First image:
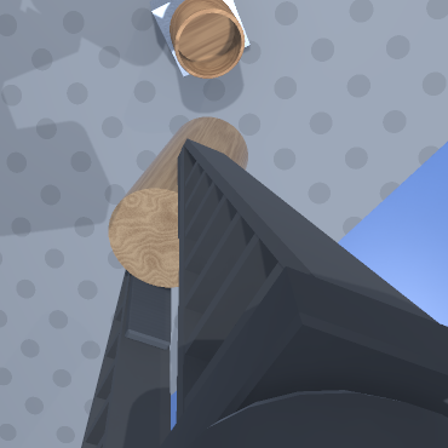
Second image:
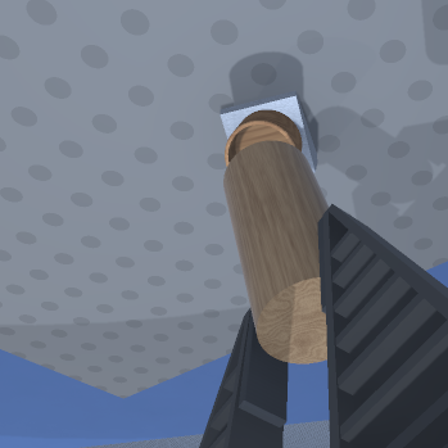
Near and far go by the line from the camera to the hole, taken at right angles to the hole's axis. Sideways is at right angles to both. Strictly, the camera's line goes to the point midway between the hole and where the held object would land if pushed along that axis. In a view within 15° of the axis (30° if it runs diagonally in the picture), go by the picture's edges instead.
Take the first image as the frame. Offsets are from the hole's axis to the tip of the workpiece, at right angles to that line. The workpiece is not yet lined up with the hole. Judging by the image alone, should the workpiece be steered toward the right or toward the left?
Toward the right
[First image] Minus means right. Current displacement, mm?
14 mm
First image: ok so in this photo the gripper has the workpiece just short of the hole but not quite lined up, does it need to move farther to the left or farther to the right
farther to the right
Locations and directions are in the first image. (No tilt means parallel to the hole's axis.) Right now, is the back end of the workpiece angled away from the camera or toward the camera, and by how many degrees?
Toward the camera, 17 degrees
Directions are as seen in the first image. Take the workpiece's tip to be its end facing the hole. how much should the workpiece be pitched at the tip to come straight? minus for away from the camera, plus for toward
+17°
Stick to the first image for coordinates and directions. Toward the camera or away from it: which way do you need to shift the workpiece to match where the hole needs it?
Toward
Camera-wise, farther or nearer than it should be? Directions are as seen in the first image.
Farther
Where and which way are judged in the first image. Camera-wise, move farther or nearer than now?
Nearer
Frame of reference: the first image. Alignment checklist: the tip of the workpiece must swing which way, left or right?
left
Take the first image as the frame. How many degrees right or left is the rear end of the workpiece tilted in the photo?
15° left.
